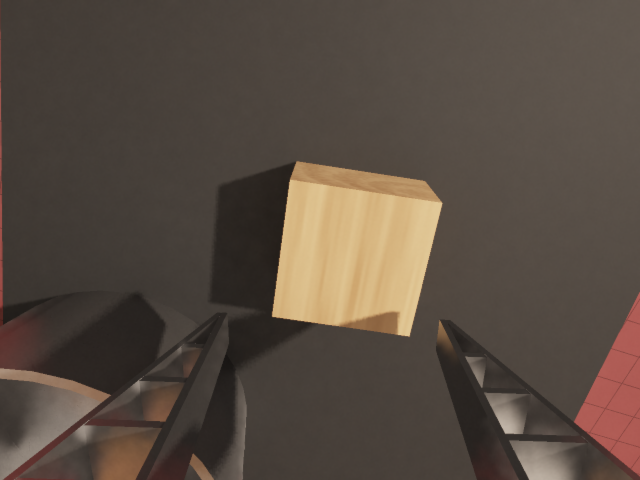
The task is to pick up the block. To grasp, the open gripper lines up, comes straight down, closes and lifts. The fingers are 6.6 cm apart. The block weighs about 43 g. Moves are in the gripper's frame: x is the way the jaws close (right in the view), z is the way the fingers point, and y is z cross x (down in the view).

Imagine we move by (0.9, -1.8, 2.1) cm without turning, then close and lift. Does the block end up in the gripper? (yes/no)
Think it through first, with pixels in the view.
Open fingertips: (265, 250) and (457, 256)
Their height above the table: 2.3 cm
Way in: clear.
The fingers overlap it by 0.7 cm from their tips.
Width at the pads: 4.9 cm
Once gripped, the pads press on it about 5° from head-on.
Weight: about 43 g
Center of mass: (351, 246), 0.0 cm horizontally from the middle of where it's gripped
The pads can hold that.
Answer: yes

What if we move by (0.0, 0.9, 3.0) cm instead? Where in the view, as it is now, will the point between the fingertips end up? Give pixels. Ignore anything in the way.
(331, 310)

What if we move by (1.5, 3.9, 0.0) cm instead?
(373, 432)

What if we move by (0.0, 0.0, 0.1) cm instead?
(332, 330)

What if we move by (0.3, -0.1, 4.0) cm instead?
(340, 276)
